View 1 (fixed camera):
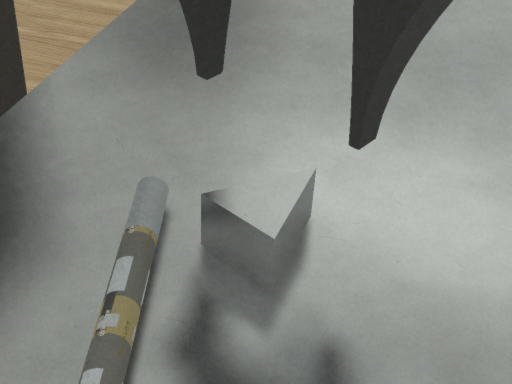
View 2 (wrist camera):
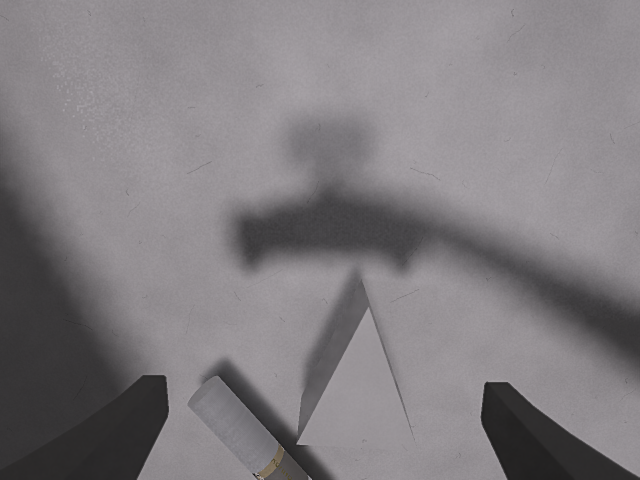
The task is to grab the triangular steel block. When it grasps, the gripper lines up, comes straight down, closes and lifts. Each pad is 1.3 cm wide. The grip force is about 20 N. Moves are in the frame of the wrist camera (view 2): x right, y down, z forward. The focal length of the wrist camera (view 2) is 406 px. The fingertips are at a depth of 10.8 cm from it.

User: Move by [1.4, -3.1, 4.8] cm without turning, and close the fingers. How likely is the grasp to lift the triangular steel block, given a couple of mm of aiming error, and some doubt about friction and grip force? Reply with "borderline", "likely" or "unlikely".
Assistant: borderline
